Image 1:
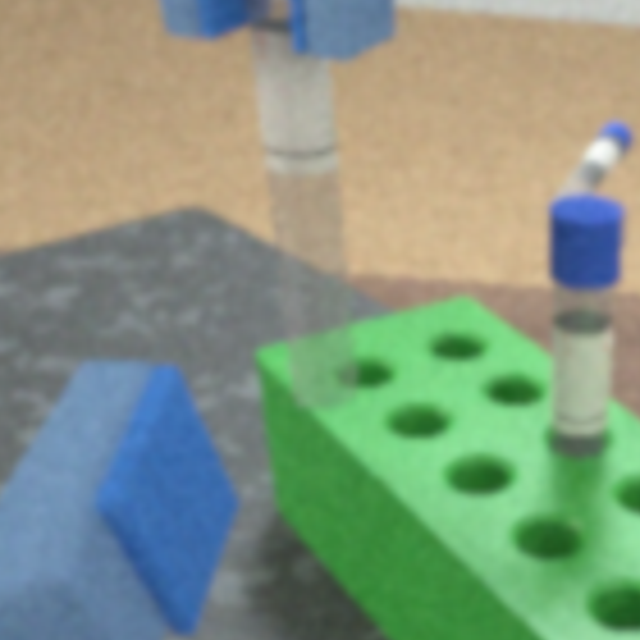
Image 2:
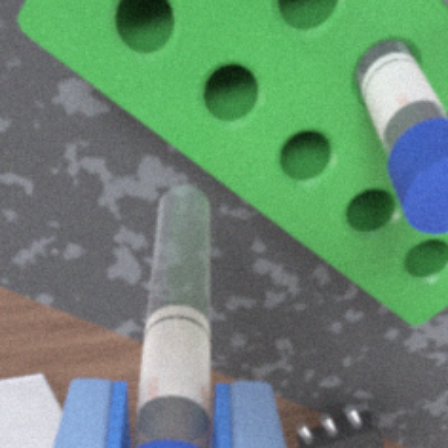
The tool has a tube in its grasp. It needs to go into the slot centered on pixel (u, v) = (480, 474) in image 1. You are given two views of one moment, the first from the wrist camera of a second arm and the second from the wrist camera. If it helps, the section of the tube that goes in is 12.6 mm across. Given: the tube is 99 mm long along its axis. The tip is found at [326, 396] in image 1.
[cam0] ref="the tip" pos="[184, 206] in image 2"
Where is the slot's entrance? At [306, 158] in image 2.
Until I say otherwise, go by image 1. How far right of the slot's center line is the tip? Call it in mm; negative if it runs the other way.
-30.5
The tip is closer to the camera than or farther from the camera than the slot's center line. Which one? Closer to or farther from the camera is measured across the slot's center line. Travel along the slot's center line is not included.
farther
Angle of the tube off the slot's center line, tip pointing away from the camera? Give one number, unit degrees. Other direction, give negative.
-2
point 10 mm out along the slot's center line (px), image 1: [479, 434]
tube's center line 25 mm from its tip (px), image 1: [314, 284]
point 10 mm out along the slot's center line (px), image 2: [310, 178]
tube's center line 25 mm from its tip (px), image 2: [181, 263]
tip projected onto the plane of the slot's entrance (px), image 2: [184, 175]
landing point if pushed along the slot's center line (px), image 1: [332, 458]
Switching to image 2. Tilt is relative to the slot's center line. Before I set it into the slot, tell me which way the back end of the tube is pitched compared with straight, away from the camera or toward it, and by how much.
Toward the camera by 2°
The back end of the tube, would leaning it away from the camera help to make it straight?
Yes
